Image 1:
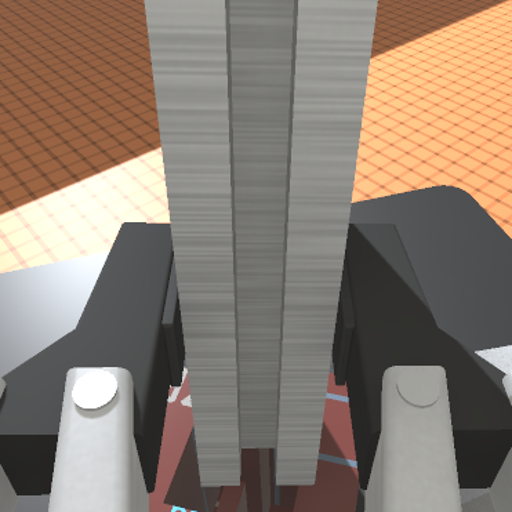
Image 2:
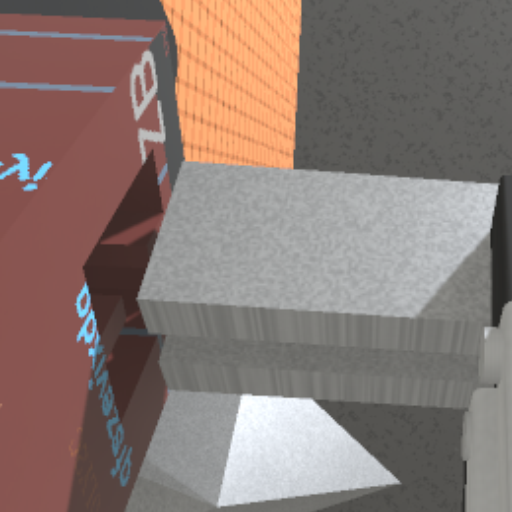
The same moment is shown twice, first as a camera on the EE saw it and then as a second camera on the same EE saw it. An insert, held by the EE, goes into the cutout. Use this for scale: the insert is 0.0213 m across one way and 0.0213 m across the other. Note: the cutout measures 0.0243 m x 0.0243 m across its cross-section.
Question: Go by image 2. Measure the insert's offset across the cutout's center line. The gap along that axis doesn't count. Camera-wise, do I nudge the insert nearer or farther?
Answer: nearer

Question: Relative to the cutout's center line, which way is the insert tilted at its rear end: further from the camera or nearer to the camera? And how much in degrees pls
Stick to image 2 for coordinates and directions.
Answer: 1° further

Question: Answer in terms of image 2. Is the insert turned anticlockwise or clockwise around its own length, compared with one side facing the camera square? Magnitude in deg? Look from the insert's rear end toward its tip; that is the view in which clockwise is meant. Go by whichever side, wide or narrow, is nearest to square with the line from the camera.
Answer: 34° clockwise

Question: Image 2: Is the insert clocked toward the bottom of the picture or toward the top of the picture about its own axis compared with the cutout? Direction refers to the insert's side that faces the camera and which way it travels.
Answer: Down

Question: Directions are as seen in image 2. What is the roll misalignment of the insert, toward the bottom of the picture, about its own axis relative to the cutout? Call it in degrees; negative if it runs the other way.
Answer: 15

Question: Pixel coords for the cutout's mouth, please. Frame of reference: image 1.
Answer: (243, 456)

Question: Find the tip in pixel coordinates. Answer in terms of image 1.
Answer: (258, 432)

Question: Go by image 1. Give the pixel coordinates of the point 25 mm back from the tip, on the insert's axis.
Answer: (259, 356)

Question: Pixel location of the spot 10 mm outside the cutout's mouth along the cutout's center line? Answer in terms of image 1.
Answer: (240, 429)

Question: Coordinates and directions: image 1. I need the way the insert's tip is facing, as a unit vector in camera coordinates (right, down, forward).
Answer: [-0.03, 0.79, 0.61]

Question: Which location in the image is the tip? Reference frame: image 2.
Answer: (175, 276)

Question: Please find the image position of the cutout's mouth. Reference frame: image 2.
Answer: (137, 281)

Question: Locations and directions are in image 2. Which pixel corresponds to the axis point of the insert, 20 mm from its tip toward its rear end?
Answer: (329, 286)

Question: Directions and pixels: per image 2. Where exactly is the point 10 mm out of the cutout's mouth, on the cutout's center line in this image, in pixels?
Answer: (217, 284)

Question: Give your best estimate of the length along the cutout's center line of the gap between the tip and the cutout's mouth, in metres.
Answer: 0.0034

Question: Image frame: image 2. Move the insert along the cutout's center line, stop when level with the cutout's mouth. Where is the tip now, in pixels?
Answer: (149, 274)

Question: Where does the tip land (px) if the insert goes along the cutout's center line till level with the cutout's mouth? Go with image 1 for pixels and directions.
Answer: (258, 441)

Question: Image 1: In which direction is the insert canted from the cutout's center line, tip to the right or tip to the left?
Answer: Left

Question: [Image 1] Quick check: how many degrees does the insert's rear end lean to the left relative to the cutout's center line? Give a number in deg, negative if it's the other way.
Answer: -2

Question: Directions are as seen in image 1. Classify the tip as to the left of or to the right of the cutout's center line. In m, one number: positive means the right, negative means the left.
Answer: 0.0034
